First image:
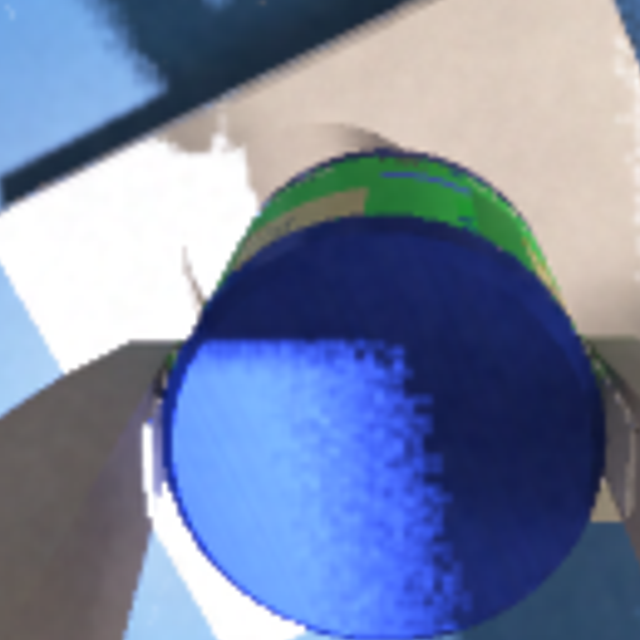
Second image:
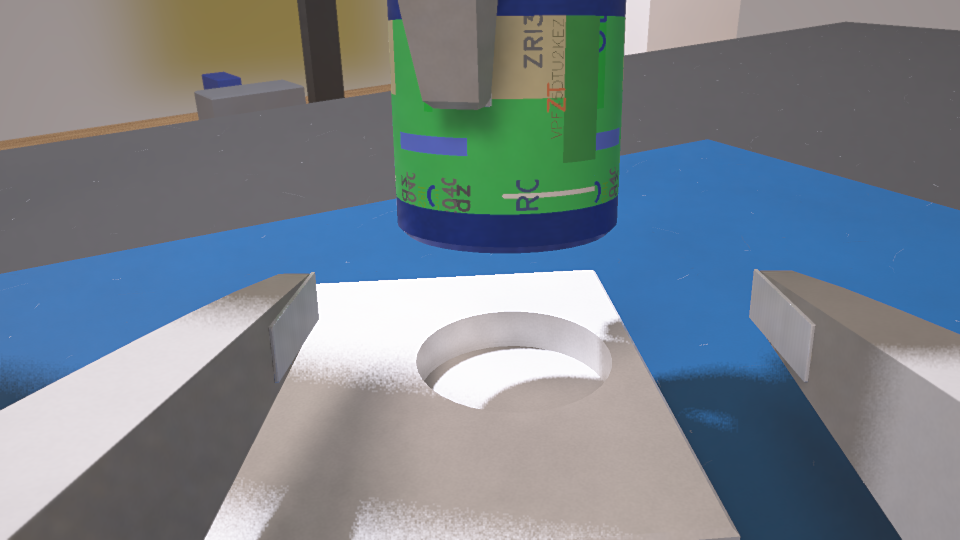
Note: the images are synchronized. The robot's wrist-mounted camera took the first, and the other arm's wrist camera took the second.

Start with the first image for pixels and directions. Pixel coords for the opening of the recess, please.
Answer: x=319, y=260
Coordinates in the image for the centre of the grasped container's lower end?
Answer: x=385, y=307
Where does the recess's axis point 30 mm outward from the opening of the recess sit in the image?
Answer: x=328, y=295
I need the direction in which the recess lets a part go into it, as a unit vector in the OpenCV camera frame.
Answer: [-0.03, -0.28, 0.96]
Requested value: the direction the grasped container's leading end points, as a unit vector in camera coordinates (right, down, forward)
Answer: [0.08, -0.32, 0.94]
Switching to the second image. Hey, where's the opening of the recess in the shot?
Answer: x=513, y=356
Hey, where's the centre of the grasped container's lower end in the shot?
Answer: x=506, y=226
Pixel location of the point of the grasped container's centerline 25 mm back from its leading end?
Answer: x=506, y=128
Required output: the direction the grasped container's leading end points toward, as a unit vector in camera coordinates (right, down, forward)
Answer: [0.01, 0.95, 0.30]
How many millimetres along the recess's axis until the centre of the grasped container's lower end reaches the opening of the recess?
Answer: 44.4 mm
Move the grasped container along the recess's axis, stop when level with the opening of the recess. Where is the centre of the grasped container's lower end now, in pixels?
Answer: x=507, y=372
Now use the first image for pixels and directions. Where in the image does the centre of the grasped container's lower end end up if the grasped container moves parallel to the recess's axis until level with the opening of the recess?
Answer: x=363, y=254
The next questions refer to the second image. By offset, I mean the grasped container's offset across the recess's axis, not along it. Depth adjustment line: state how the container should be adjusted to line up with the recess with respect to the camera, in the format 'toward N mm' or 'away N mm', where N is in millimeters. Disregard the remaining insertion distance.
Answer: away 9.1 mm
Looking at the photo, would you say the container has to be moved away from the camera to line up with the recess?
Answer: Yes
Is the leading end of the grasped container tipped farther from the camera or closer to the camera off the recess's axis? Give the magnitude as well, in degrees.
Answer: 7 degrees closer
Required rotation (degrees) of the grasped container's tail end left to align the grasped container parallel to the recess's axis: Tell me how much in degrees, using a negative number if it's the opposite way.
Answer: 0
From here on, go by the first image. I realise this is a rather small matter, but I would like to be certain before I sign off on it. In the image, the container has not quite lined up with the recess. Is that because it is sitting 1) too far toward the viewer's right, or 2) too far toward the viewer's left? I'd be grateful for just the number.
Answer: 1
